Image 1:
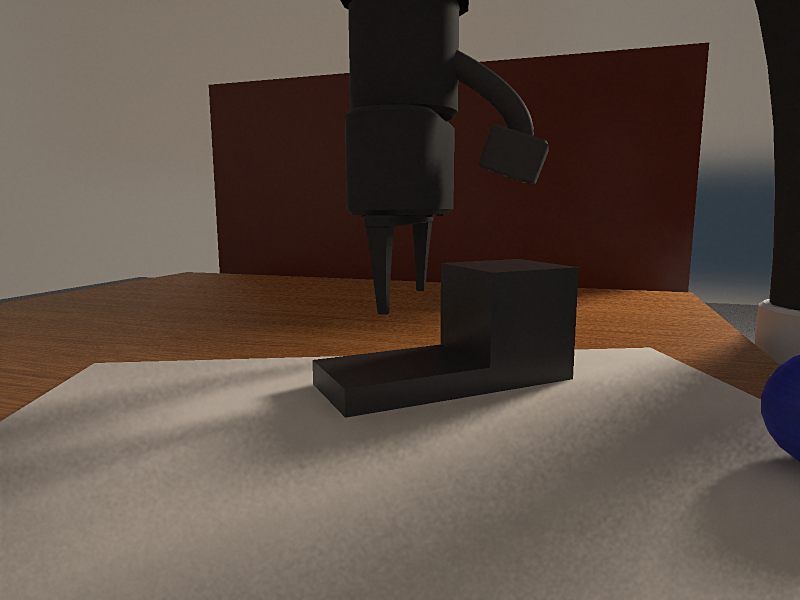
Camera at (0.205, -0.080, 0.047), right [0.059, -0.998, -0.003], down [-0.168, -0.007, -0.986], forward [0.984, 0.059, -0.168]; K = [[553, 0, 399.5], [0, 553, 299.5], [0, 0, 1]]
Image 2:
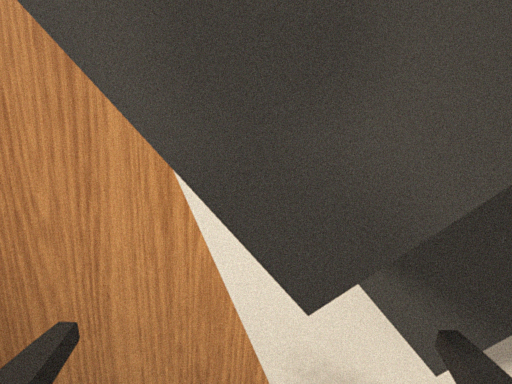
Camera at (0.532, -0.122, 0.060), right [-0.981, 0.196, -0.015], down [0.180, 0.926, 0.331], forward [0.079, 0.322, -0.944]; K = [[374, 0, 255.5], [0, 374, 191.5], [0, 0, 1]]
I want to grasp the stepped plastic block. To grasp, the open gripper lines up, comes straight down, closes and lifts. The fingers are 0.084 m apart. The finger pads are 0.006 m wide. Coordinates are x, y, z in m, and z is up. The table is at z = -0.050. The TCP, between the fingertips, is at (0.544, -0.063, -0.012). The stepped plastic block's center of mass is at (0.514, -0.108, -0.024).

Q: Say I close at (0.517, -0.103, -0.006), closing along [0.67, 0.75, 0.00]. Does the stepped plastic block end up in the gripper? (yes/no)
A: yes
